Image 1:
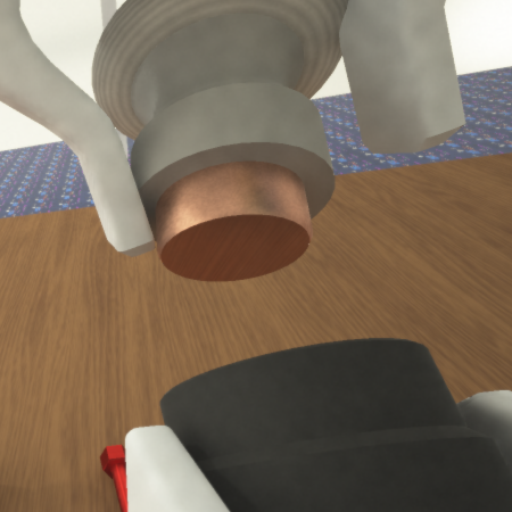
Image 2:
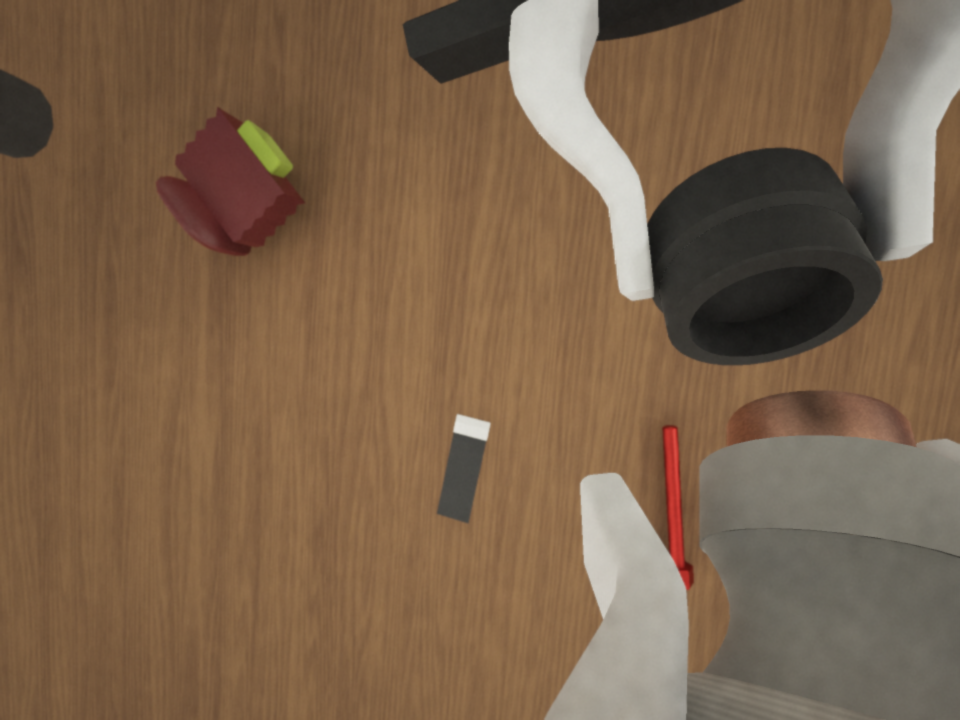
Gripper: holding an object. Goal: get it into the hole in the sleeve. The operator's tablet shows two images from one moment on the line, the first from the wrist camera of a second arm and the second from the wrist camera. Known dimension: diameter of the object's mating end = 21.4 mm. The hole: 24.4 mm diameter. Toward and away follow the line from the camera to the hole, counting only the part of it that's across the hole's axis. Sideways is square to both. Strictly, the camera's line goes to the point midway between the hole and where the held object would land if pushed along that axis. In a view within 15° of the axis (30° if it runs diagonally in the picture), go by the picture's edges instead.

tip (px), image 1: (231, 252)
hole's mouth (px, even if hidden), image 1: (280, 381)
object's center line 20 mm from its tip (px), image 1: (219, 148)
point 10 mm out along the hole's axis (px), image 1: (255, 314)
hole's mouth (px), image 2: (766, 317)
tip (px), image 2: (809, 425)
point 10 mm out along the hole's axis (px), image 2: (784, 366)
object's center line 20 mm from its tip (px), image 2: (829, 570)
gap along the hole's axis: 20.5 mm
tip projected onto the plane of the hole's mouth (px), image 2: (768, 316)
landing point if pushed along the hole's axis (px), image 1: (277, 381)

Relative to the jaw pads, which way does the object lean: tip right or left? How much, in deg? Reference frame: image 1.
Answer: 19.3° left

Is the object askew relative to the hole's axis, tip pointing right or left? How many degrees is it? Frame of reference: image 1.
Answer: 10.3° left

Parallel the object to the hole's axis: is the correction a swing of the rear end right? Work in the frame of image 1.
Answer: no
